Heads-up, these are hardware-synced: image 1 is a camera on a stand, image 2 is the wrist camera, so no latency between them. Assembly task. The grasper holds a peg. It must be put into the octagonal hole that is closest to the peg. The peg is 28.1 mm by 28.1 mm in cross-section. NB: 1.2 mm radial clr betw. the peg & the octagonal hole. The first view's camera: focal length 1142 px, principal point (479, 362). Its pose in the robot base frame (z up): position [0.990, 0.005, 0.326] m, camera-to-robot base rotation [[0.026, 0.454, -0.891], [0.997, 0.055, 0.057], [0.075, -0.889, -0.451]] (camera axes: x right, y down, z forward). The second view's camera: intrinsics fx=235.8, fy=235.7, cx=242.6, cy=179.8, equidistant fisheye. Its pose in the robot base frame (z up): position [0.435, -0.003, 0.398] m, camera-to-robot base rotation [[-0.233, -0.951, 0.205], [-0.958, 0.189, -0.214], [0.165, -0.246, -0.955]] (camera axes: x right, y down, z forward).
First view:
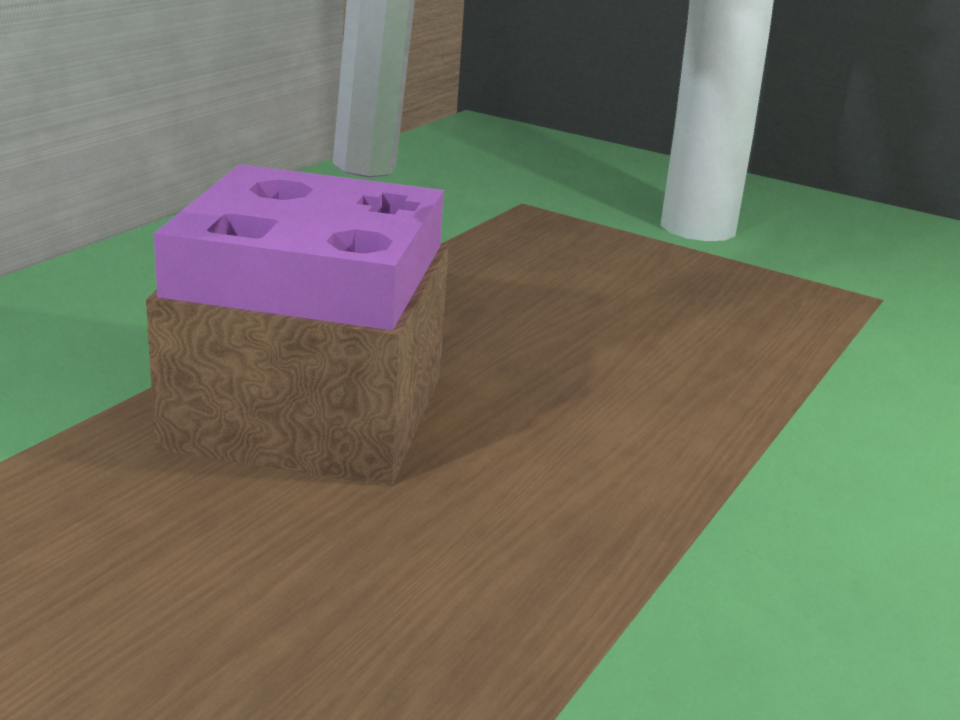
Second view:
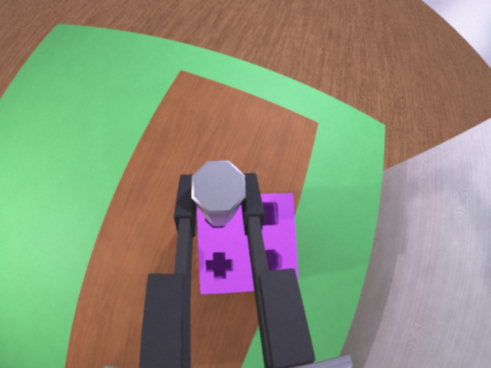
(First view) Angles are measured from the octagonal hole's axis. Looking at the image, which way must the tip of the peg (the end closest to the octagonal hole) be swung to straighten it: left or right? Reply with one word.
right
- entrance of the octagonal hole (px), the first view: (359, 241)
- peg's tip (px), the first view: (364, 167)
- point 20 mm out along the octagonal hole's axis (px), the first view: (361, 202)
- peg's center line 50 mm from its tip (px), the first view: (374, 63)
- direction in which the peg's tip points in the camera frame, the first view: [-0.14, 0.88, 0.46]
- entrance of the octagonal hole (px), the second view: (217, 215)
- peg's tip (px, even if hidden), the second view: (219, 212)
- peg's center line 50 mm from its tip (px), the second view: (218, 205)
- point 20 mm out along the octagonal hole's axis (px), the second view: (218, 213)
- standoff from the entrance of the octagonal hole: 37.4 mm
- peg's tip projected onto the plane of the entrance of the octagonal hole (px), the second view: (217, 215)
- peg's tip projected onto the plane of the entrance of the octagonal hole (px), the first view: (361, 240)
